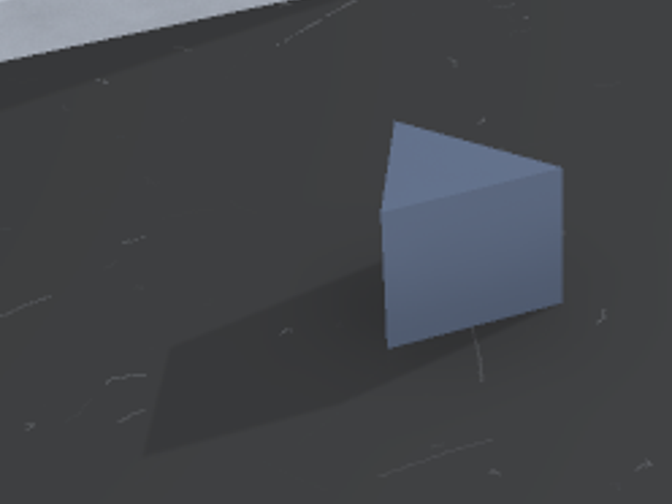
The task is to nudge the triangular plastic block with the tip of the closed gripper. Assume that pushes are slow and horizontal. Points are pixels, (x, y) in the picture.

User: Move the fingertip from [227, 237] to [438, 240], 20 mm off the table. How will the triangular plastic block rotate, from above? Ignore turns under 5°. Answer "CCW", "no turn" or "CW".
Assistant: no turn
